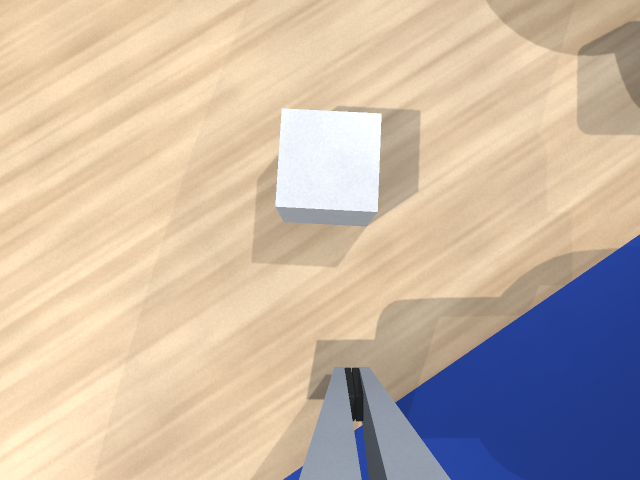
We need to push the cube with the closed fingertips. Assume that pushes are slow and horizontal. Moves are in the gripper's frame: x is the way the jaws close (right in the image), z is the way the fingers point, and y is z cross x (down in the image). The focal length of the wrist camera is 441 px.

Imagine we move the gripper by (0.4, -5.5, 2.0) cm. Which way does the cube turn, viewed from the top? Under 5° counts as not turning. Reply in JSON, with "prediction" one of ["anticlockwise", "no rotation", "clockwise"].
{"prediction": "anticlockwise"}

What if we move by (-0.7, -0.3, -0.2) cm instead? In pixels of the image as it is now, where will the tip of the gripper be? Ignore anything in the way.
(329, 375)

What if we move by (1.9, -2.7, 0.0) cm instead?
(413, 300)

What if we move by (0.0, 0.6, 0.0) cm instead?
(351, 394)

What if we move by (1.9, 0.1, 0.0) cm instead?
(408, 380)
